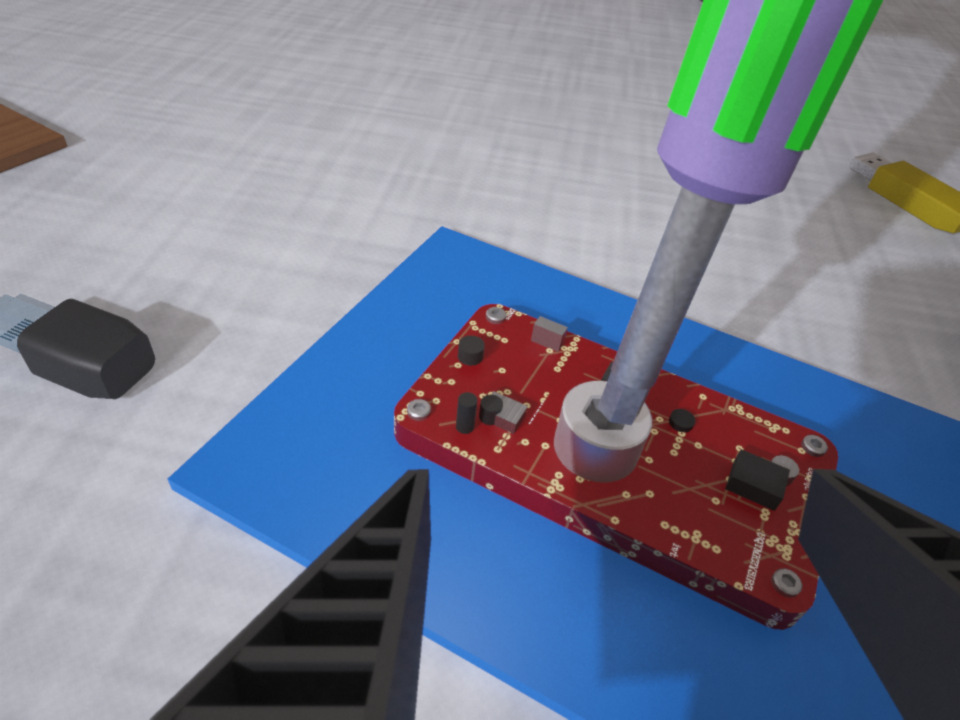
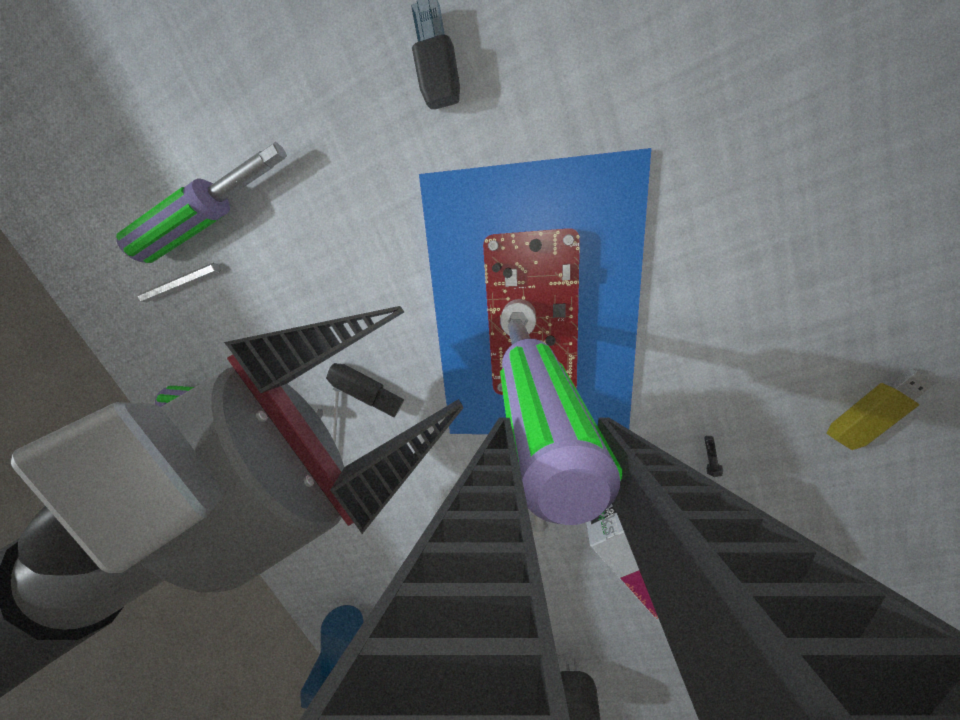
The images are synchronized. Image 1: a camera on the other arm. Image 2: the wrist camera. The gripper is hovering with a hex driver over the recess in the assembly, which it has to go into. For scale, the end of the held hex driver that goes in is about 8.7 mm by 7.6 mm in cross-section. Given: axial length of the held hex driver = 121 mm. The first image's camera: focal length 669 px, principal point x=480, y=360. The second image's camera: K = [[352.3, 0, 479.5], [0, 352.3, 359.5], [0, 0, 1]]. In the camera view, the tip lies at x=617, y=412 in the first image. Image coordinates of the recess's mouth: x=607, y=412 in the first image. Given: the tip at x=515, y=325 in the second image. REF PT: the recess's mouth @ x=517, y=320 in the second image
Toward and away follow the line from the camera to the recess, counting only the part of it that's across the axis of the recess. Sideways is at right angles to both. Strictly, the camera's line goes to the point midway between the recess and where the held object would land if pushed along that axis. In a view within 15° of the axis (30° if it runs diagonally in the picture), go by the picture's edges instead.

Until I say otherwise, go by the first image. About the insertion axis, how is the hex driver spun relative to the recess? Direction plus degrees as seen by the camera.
CW 4.4°

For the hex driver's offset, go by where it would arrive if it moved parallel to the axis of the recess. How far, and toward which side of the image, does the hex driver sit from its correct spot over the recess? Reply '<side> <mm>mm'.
right 2mm

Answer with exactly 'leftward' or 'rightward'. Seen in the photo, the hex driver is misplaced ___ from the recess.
rightward

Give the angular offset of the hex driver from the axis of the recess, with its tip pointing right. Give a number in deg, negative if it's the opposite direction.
-2.7

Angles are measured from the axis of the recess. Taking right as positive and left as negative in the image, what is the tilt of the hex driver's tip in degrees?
-2.7°

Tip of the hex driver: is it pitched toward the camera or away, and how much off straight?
Toward, 8.6°

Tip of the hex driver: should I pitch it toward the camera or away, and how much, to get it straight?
Away, 8.6°

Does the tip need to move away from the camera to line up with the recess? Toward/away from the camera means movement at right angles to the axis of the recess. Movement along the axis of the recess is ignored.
yes

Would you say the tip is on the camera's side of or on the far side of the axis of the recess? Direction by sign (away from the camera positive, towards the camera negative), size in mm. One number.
-1
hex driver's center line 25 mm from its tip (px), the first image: x=660, y=310
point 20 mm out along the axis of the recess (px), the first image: x=631, y=341
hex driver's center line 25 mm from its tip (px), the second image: x=521, y=341
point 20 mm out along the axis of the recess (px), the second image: x=515, y=331
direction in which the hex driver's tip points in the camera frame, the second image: [0.00, -0.37, 0.93]
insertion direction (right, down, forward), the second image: [0.15, -0.35, 0.93]
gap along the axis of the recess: 2 mm
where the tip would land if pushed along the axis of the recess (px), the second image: x=516, y=324
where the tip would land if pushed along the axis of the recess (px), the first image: x=615, y=419
